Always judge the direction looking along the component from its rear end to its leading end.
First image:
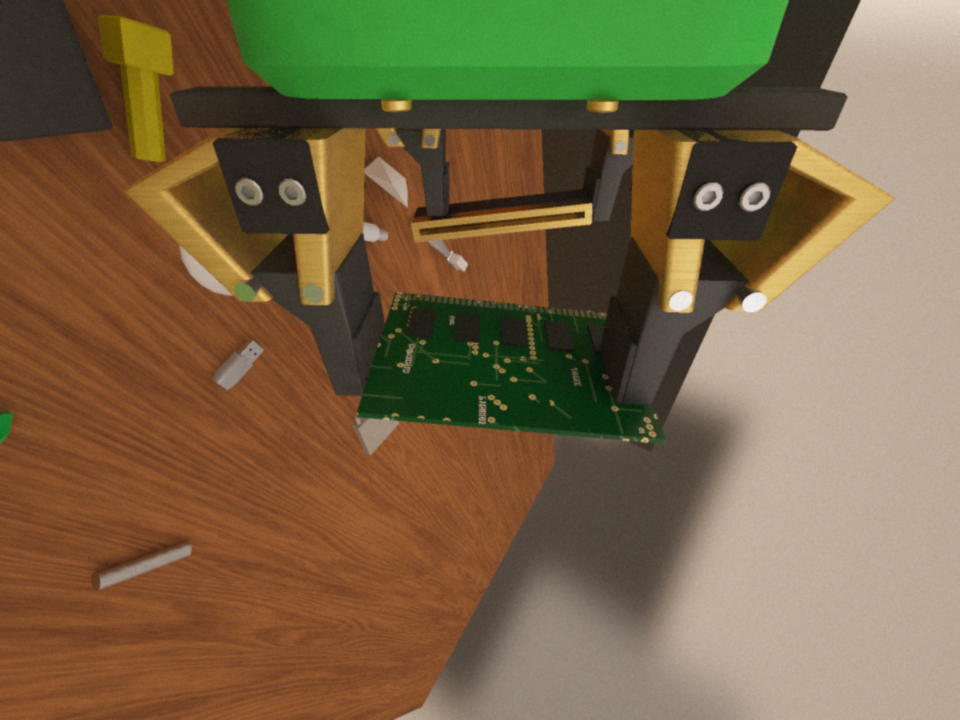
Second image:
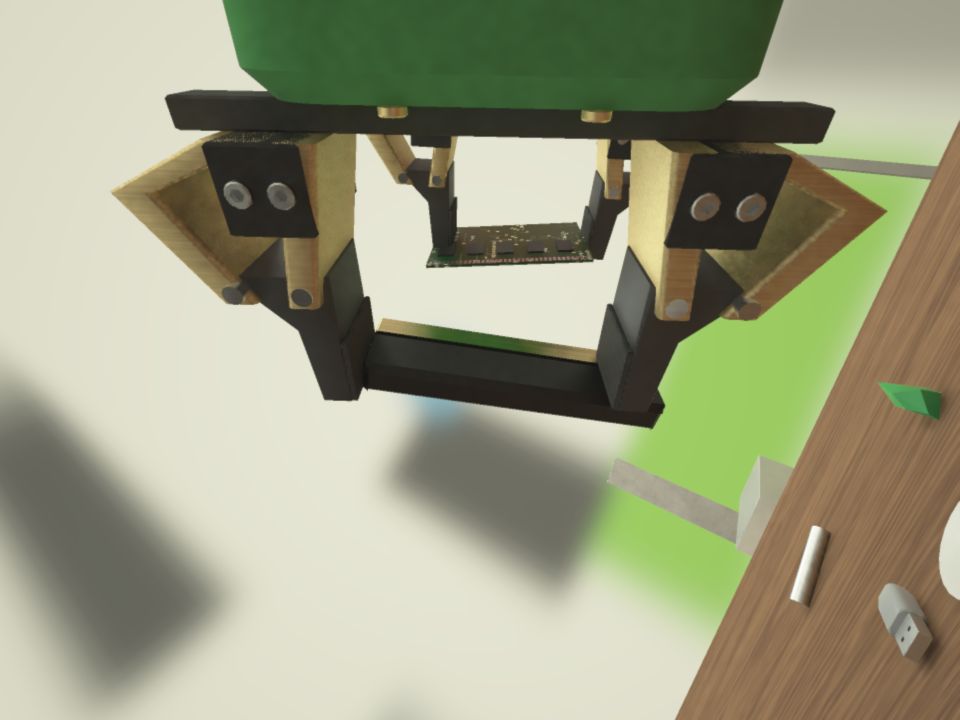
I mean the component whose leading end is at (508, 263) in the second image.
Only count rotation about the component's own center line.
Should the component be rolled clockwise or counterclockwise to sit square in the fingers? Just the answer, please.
Counterclockwise
